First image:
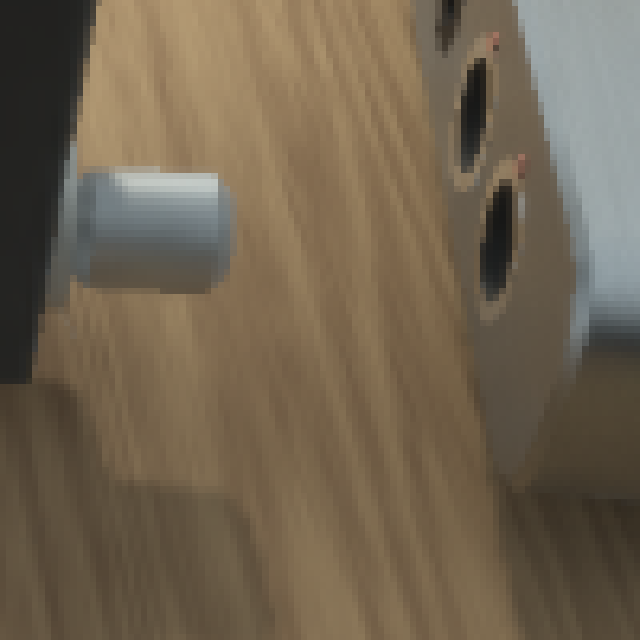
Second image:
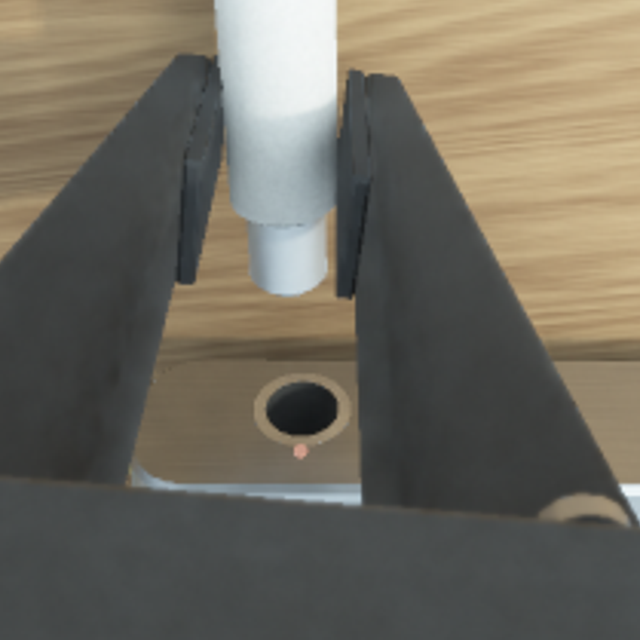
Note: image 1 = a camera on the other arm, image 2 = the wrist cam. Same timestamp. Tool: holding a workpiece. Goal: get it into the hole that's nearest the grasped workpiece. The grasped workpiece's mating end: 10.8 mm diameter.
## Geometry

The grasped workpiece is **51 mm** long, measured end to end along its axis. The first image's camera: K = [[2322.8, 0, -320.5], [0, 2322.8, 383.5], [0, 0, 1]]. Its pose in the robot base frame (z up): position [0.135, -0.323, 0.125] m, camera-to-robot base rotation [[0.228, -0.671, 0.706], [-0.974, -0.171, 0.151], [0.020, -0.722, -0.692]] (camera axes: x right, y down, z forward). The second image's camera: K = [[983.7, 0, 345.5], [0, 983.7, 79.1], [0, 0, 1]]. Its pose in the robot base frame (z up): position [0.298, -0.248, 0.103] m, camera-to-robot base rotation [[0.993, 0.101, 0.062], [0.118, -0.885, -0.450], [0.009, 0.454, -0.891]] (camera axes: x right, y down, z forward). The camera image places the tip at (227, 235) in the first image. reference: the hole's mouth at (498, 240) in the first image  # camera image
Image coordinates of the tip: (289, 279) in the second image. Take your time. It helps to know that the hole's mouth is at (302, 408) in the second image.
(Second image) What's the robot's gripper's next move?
Swing the workpiece's rear end 2 degrees toward the camera, pivoting on its tip. Shift the workpiece 2 mm right and 1 mm toward the camera. Then slide it straight in.
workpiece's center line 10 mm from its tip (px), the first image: (114, 229)
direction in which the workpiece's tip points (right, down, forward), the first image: [1.00, 0.06, -0.08]
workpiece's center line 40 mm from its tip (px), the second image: (275, 16)
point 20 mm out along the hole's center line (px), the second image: (301, 304)
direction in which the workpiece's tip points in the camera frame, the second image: [0.02, 0.91, 0.42]
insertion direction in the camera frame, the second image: [-0.01, 0.89, 0.45]
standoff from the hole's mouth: 24 mm
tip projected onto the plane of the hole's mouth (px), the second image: (291, 403)
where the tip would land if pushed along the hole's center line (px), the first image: (498, 260)
